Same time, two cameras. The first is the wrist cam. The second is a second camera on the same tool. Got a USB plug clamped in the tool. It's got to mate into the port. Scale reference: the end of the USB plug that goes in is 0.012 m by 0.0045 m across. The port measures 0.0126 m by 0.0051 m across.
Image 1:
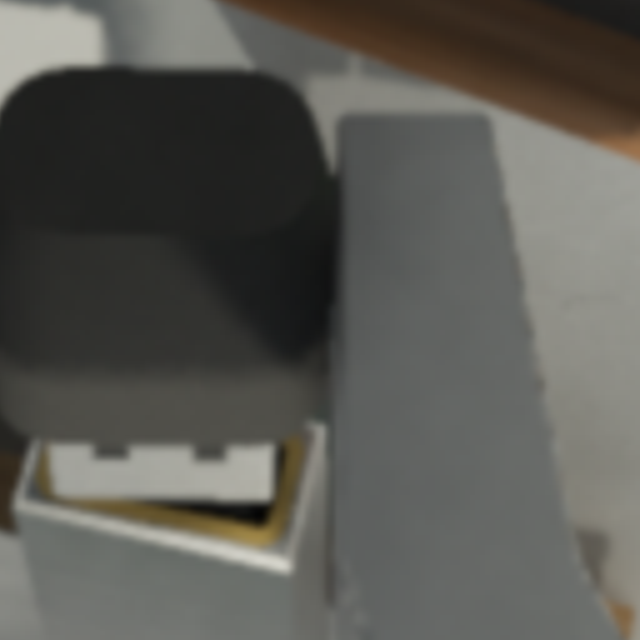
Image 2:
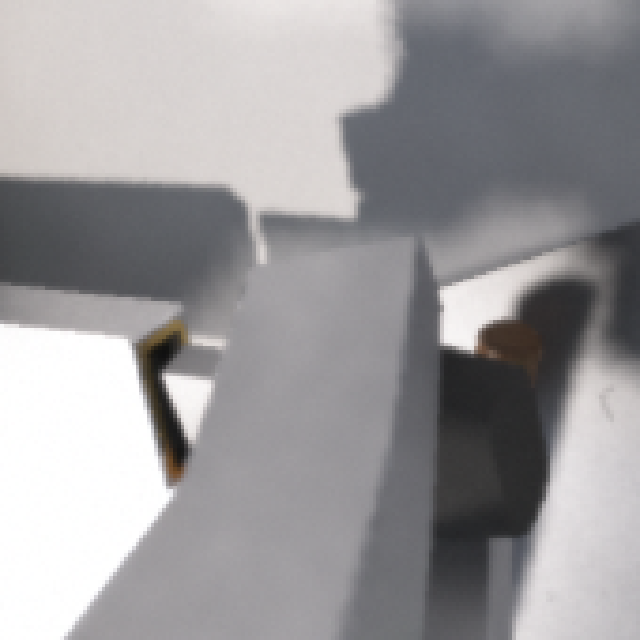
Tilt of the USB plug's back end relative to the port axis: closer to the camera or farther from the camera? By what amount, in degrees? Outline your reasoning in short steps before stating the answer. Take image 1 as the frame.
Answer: If it were straight, the USB plug would be seen about 24° from end-on
It's seen about 25° from end-on
Its back end leans 25 - 24 = 1° farther from the camera, so its leading end points closer to the camera
Answer: 1° farther
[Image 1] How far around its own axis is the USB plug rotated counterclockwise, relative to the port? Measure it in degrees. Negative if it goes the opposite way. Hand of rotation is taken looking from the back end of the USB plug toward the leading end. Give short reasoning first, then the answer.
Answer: Across its leading end, its midline runs from [55, 458] to [272, 462]
Matched to the port, that would run from [60, 435] to [269, 485]
So it's rolled about 13° counterclockwise
Answer: 13
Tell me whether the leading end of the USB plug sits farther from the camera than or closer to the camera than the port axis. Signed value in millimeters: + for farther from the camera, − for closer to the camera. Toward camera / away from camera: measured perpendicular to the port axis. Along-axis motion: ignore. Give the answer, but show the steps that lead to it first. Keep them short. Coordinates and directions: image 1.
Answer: Image 1: leading end at [164, 460], port at [170, 463]
Image 2: leading end at [192, 408], port at [176, 400]
Let g be the gap along the axis, d the offset away from image 1's camera, and s the offset to the right in image 1
s ≈ -0.3 mm
In image 1 it looks 0.2 mm out along the axis: 0.4 g + 0.92 d = 0.2
In image 2 it looks 1.5 mm out along the axis: 0.79 g + 0.36 d + 0.5 s = 1.5
Solving: g = 2.5 mm, d = -0.9 mm
Answer: -0.9
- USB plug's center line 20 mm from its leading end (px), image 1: [158, 281]
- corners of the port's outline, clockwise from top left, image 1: [77, 398], [289, 445], [267, 531], [50, 482]
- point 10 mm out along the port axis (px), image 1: [160, 385]
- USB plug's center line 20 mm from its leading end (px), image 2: [386, 436]
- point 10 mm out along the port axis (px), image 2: [265, 412]
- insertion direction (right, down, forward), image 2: [-0.90, 0.03, 0.44]
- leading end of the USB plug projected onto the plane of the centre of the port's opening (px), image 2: [171, 404]
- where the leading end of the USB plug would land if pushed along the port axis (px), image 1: [166, 478]
